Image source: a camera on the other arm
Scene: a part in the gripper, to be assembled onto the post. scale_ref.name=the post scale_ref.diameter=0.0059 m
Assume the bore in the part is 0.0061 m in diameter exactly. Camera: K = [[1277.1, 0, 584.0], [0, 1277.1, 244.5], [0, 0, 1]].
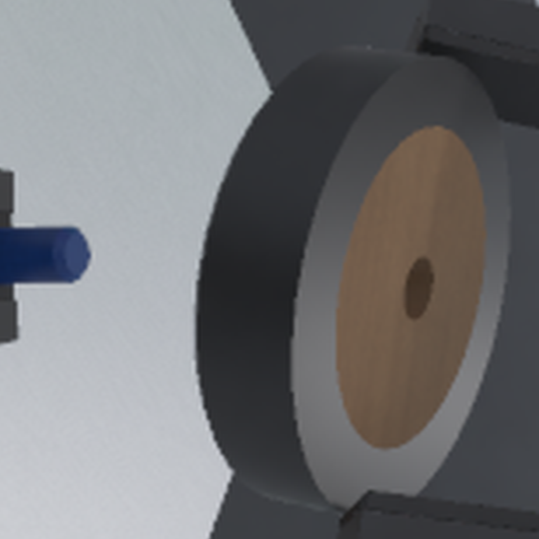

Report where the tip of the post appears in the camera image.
(78, 253)
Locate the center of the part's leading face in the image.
(328, 272)
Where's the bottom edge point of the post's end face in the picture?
(78, 274)
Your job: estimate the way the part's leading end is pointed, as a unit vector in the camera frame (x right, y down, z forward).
[-0.94, -0.15, 0.31]
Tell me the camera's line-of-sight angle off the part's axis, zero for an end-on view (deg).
61°
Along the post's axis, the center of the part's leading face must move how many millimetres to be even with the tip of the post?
27.7 mm
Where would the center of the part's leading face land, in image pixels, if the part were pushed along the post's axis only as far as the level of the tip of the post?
(73, 278)
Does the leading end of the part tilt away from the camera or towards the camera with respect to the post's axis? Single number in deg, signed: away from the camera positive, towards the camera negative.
6
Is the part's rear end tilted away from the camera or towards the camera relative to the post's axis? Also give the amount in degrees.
Towards, 6°
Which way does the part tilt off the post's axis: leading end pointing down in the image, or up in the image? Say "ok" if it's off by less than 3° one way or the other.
Up
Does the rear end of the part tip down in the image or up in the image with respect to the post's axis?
Down
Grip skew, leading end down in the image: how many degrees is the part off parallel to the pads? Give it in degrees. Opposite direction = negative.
-12
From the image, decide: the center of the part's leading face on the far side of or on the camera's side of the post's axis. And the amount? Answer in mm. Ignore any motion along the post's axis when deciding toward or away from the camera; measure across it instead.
Camera's side, 0.9 mm
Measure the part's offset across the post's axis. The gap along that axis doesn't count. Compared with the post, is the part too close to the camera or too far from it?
Too close
